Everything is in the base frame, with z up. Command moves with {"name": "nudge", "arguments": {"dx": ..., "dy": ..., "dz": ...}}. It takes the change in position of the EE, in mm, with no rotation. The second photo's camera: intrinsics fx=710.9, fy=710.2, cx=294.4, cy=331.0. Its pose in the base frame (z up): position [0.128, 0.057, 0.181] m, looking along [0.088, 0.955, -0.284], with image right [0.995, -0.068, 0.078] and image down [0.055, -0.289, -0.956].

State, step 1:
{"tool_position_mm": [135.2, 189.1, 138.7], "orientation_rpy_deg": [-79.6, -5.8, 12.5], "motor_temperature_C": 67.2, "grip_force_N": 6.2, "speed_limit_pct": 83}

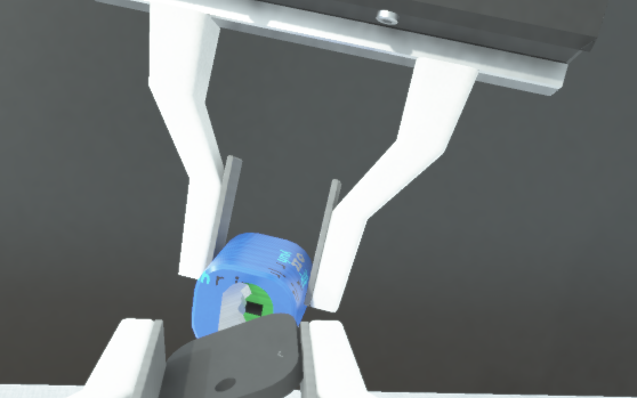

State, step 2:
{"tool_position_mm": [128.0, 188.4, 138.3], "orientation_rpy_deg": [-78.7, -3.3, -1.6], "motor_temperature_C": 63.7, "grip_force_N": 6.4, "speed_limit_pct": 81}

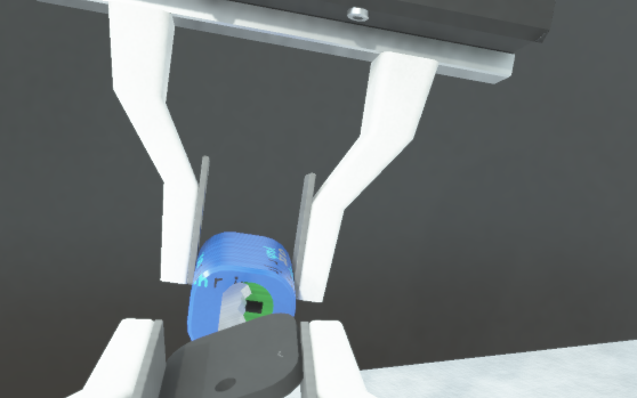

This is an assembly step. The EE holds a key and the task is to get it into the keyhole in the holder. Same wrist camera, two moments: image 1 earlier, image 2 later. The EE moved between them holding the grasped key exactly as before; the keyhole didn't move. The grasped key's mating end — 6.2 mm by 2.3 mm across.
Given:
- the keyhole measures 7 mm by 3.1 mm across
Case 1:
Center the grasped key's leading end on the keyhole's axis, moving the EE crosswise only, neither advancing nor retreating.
{"name": "nudge", "arguments": {"dx": 2.5, "dy": 0.9, "dz": -4.7}}
